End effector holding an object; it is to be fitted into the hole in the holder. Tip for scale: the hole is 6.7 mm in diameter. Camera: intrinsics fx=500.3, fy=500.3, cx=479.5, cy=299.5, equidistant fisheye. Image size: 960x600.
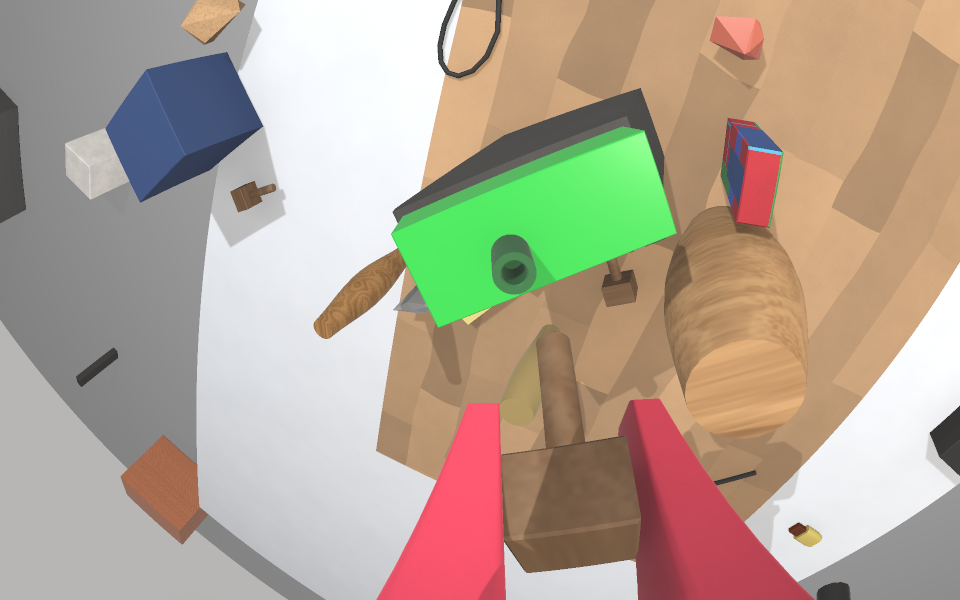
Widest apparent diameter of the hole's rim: 25 px
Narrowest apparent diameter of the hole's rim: 23 px
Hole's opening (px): [514, 273]
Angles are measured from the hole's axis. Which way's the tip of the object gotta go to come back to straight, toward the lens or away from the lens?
Away
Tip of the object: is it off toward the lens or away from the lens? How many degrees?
Toward the lens, 20.6°
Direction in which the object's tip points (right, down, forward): [0.00, -0.69, 0.73]
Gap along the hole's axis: 41.7 mm
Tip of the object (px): [552, 340]
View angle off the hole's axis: 19.5°
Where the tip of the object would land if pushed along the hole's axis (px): [532, 269]
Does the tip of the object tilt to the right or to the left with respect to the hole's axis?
Right
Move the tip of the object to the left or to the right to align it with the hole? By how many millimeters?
4.8 mm left
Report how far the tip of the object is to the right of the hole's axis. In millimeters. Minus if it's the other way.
4.8
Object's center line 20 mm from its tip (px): [564, 431]
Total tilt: 21.2°
